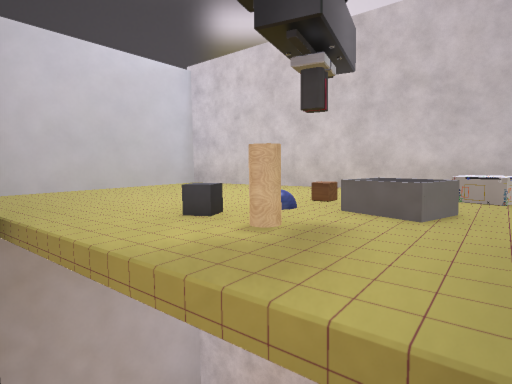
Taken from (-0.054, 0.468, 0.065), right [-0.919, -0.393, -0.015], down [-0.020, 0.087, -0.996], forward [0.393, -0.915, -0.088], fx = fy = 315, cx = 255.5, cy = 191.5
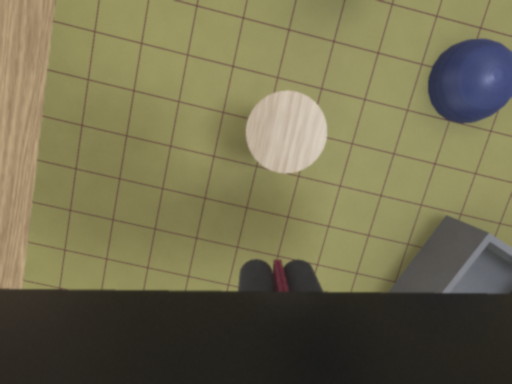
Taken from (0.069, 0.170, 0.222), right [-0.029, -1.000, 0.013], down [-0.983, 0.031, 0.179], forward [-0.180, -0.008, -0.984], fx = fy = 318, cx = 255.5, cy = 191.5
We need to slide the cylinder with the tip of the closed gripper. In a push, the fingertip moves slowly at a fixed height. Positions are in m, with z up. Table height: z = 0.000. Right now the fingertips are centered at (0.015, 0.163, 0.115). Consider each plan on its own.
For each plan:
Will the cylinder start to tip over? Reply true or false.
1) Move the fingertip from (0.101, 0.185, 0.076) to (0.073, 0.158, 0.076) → true
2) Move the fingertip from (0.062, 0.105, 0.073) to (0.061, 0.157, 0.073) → true
